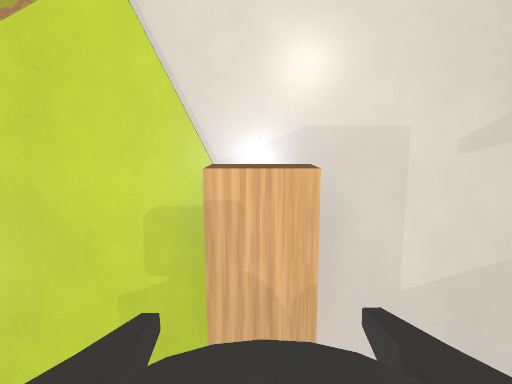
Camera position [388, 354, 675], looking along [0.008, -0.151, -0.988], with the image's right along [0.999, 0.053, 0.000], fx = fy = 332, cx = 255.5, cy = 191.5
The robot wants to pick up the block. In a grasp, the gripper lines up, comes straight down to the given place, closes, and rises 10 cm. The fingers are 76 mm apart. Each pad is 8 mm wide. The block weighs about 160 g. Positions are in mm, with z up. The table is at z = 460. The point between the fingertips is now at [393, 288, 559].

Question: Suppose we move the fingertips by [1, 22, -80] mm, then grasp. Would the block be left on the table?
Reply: No
